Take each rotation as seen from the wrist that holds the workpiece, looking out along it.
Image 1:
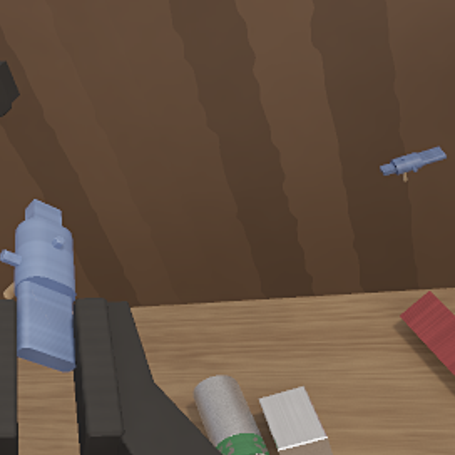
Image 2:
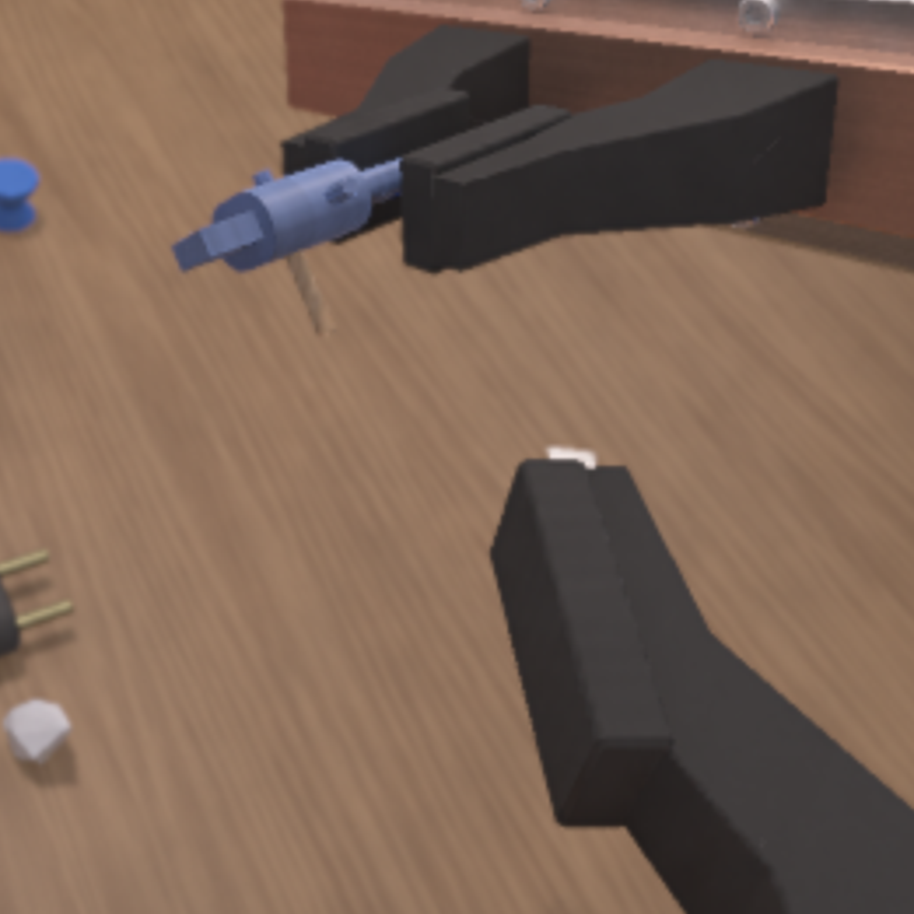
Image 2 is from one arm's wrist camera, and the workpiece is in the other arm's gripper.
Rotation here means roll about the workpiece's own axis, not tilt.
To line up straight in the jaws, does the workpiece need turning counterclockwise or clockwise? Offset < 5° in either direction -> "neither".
Counterclockwise
